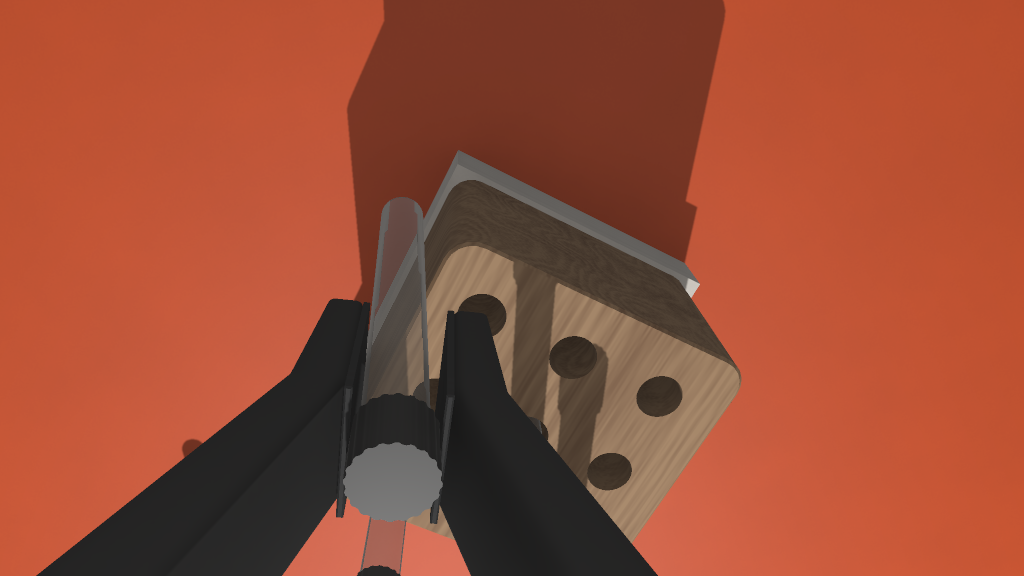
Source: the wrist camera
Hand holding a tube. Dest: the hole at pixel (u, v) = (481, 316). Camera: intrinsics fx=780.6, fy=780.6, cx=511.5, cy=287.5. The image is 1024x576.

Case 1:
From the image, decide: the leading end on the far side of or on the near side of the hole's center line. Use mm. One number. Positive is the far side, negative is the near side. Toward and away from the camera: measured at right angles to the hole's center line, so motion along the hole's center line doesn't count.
-31
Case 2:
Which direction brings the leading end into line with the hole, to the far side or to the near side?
Far side
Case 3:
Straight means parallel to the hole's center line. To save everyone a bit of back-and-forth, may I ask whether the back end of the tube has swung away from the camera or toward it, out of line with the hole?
Away
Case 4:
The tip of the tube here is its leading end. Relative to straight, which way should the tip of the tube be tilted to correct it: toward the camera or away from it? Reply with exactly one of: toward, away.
away
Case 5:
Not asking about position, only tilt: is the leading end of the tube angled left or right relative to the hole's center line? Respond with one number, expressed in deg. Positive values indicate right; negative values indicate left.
-4
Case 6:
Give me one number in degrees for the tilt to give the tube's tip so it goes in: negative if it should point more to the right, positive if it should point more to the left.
-4°
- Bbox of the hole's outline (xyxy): [457, 293, 506, 338]
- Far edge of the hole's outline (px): [479, 338]
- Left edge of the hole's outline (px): [457, 314]
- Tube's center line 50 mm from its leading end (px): [399, 304]
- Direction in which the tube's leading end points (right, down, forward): [-0.11, -0.42, 0.90]
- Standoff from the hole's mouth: 12 mm
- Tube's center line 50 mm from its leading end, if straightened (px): [381, 294]
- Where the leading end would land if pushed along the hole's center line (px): [405, 202]
